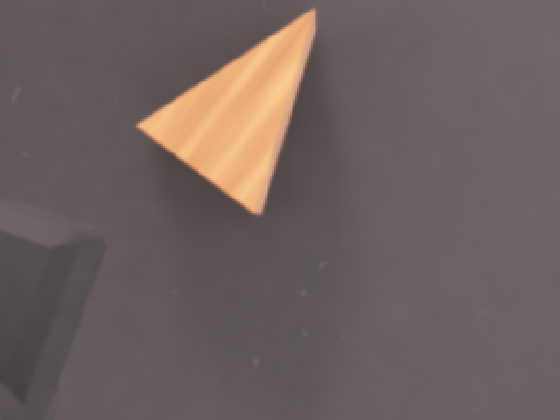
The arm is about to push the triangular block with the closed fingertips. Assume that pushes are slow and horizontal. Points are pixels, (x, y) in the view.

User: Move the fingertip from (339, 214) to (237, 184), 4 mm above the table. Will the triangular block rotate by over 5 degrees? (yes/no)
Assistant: yes
